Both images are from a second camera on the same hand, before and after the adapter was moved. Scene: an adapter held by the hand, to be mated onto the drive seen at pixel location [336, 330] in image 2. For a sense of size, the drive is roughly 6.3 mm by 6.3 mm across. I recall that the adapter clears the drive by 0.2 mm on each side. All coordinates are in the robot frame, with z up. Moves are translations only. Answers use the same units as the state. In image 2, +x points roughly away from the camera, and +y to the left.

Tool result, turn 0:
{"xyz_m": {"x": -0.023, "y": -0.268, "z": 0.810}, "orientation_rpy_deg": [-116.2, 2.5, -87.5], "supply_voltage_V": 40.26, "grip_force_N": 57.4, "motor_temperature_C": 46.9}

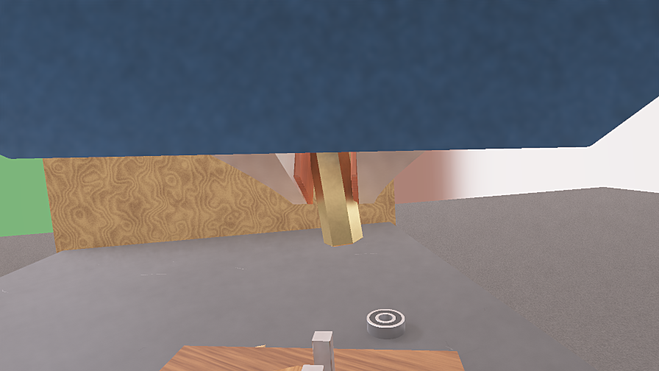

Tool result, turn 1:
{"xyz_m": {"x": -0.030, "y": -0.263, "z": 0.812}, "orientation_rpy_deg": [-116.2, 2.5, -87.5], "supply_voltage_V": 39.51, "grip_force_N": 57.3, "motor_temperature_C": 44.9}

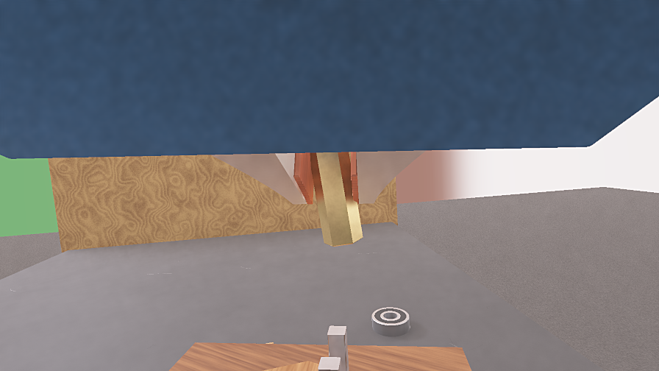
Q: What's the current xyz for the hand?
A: {"x": -0.030, "y": -0.263, "z": 0.812}
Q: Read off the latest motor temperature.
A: 44.9 C
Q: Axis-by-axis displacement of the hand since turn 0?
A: {"x": -0.007, "y": 0.005, "z": 0.002}
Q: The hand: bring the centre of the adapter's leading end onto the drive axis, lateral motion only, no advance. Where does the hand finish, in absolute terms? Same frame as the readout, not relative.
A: {"x": -0.029, "y": -0.258, "z": 0.812}
